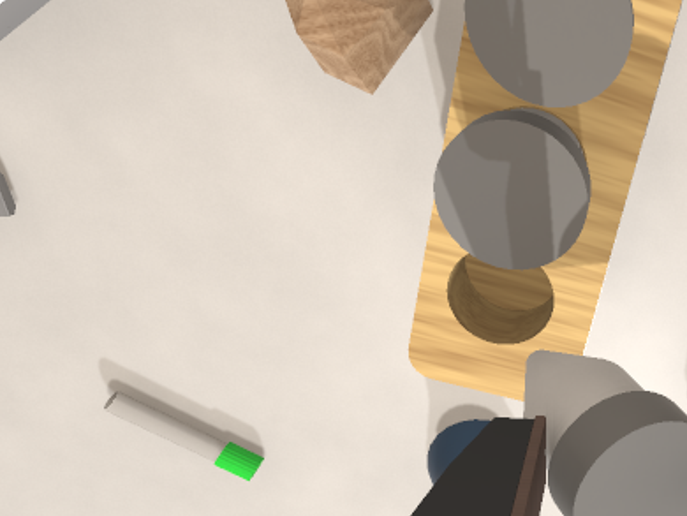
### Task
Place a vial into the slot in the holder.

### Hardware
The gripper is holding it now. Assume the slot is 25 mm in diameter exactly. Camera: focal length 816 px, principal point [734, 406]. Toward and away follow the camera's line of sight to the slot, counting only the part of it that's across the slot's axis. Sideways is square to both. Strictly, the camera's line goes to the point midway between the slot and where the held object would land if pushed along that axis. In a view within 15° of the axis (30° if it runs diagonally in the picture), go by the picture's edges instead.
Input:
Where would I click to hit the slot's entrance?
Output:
[501, 296]
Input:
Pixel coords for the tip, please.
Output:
[538, 362]
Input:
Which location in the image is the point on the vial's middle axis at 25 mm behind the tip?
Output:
[587, 419]
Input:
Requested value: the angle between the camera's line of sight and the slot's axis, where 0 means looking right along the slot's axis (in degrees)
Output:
23.5
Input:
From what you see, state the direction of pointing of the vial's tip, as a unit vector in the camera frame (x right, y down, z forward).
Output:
[-0.55, -0.49, 0.67]
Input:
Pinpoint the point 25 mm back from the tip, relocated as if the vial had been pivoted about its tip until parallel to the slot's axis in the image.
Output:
[523, 418]
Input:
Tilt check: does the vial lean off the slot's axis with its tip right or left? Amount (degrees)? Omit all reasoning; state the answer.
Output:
28.2° left
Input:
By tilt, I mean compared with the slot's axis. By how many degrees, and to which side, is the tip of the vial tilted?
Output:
28.2° to the left
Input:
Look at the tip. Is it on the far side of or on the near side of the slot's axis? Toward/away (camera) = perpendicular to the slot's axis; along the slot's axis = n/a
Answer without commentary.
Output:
far side
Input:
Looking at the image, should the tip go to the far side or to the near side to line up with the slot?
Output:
near side
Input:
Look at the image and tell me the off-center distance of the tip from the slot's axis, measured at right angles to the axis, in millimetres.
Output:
12.6
